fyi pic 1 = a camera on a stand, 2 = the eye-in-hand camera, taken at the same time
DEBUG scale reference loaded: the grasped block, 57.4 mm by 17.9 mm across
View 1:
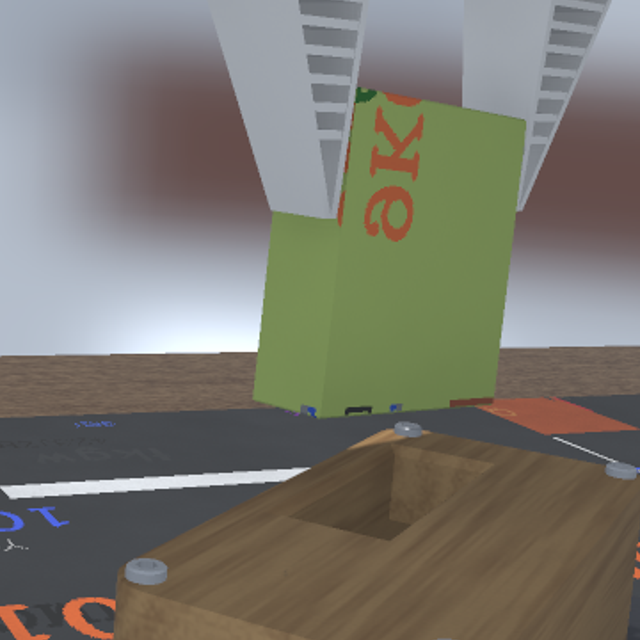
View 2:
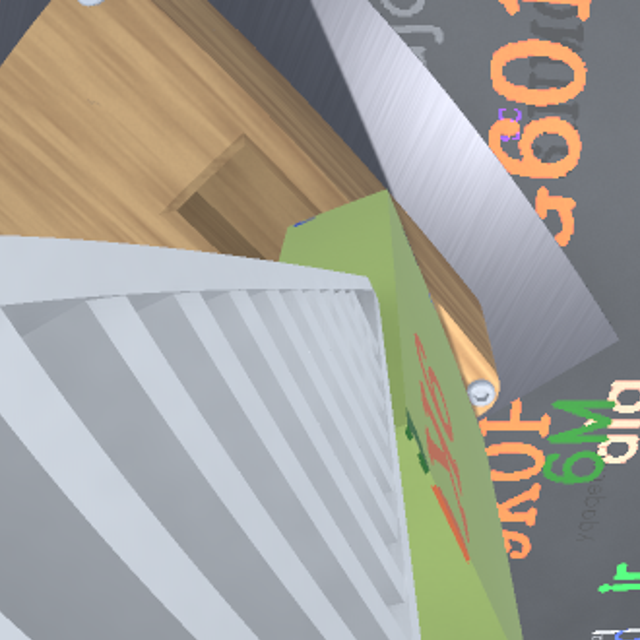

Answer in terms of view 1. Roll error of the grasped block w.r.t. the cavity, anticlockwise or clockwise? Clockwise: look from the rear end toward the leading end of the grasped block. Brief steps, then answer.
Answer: Across its leading end, its midline runs from [347, 395] to [411, 411]
Matched to the cavity, that would run from [340, 396] to [417, 410]
So it's rolled about 18° clockwise
Final answer: Clockwise

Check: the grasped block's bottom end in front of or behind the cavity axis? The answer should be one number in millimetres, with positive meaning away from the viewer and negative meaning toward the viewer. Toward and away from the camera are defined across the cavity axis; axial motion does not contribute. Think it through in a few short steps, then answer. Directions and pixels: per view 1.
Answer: View 1: leading end at [378, 403], cavity at [390, 485]
View 2: leading end at [396, 338], cavity at [310, 283]
Let g be the gap along the axis, d the offset away from view 1's camera, and s the offset to the right in view 1
s ≈ -3.8 mm
In view 1 it looks 16.6 mm out along the axis: 0.96 g + 0.28 d = 16.6
In view 2 it looks 18.3 mm across the axis (right is positive): 0.97 d - 0.25 s = 18.3
Solving: g = 12.1 mm, d = 17.9 mm
Final answer: 17.9

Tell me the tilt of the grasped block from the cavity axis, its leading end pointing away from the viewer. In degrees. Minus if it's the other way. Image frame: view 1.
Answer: -4

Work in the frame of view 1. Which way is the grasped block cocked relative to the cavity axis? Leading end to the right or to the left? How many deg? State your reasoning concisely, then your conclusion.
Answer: Leading end at [378, 403]
50 mm back along its center line: [406, 164]
If it were straight, that would be at [400, 163]
The difference has a component of 5.3 px to the right
At about 4.93 px/mm, that's 5.3 / 4.93 = 1.1 mm
Its rear end leans asin(1.1 / 50) = 1° that way, so its leading end points to the left
Final answer: 1 degree left

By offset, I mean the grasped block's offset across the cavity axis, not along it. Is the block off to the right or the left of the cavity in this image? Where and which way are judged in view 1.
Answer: The left

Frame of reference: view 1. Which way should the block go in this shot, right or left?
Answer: It should go right.

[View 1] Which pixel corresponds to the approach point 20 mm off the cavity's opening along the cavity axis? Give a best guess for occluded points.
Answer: [399, 385]

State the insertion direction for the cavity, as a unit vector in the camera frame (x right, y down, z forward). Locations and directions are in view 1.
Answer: [-0.07, 0.99, 0.12]

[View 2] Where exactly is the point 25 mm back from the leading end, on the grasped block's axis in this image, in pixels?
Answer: [402, 421]

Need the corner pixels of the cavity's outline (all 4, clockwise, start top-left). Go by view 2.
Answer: [173, 214], [243, 146], [437, 355], [367, 401]

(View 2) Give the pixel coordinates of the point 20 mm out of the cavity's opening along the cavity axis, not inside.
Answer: [297, 330]

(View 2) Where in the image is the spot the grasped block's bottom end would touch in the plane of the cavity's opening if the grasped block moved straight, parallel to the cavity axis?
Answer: [396, 310]

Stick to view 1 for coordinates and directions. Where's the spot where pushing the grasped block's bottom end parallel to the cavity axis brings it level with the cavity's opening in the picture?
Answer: [373, 459]

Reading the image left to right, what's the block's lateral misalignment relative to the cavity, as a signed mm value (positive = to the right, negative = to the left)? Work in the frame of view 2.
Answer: +18.0 mm

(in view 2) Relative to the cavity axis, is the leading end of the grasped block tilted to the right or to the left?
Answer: Left

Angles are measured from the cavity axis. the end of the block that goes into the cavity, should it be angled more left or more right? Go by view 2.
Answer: right
